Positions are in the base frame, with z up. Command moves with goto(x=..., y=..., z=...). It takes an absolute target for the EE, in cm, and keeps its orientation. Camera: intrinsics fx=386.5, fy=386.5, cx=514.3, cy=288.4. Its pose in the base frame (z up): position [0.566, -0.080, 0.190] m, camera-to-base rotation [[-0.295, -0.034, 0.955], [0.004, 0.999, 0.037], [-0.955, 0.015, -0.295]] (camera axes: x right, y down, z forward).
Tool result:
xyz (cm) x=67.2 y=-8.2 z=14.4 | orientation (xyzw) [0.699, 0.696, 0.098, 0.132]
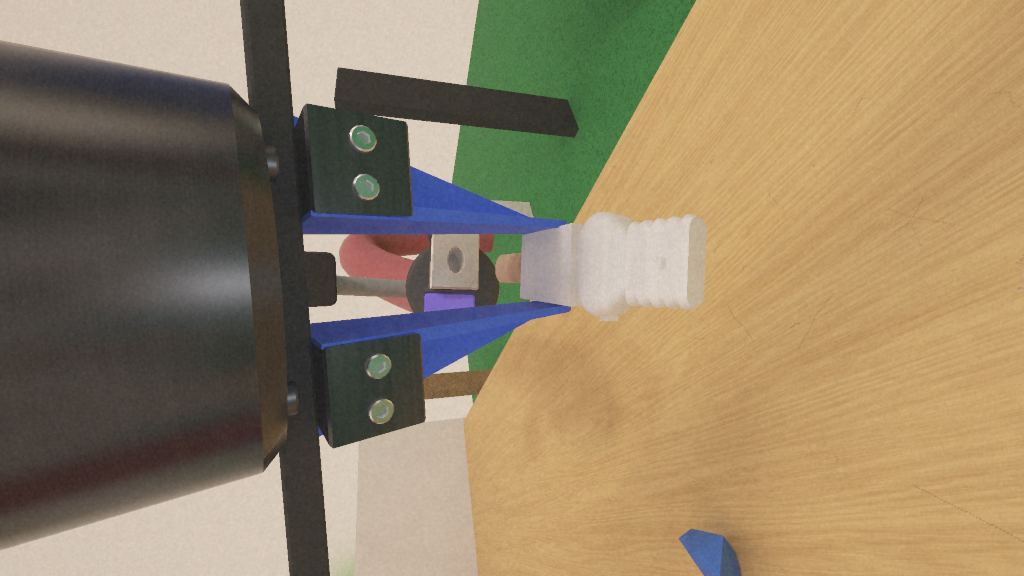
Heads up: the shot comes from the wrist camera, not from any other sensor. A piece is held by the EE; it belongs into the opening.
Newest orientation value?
[0.699, 0.696, 0.098, 0.132]

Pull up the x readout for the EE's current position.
67.2

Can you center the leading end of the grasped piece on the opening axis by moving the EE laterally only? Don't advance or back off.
goto(x=67.3, y=-9.0, z=15.5)
